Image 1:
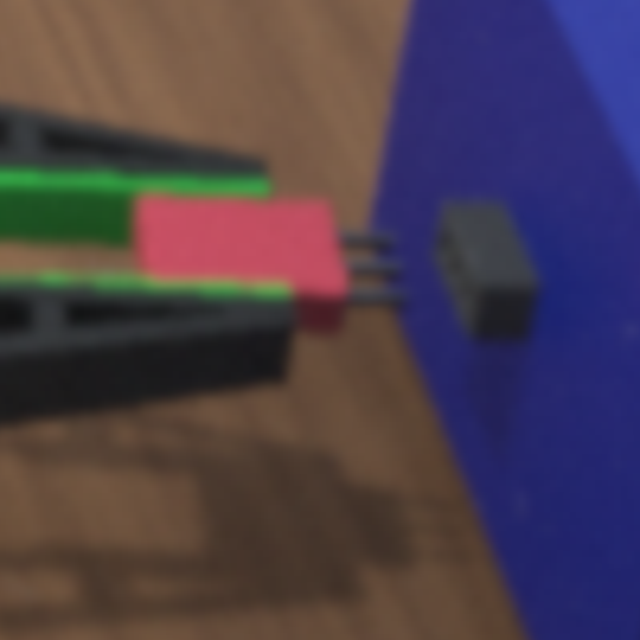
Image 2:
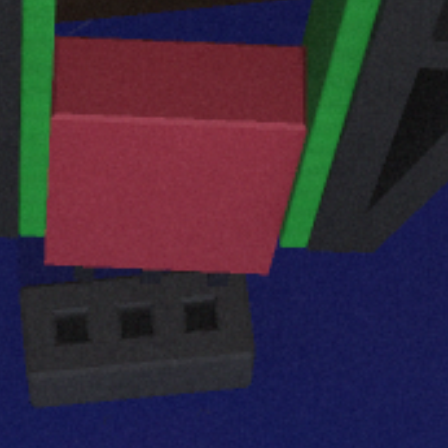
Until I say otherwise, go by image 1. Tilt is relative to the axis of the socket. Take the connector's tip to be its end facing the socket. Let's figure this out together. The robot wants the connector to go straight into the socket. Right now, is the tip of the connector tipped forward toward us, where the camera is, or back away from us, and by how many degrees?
Forward toward us, 4 degrees.

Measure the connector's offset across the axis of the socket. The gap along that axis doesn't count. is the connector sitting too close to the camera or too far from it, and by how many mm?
too far from the camera, 2 mm
